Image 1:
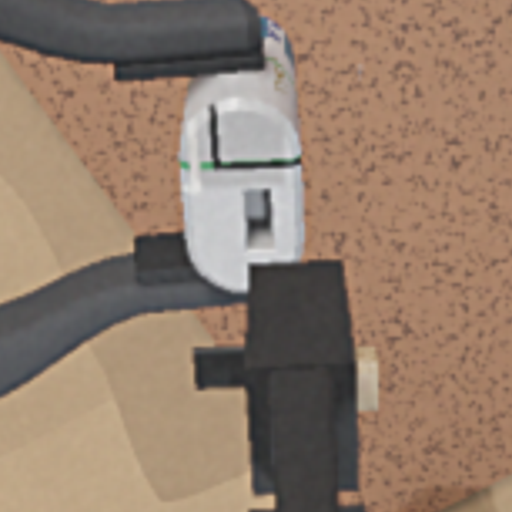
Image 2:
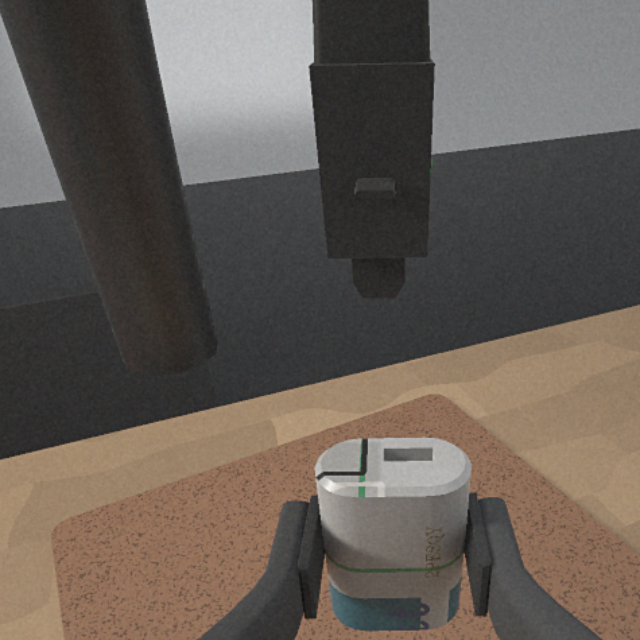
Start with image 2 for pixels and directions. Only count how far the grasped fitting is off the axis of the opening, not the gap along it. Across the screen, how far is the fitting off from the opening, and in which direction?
4 mm to the left

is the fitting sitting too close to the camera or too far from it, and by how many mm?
too far from the camera, 4 mm
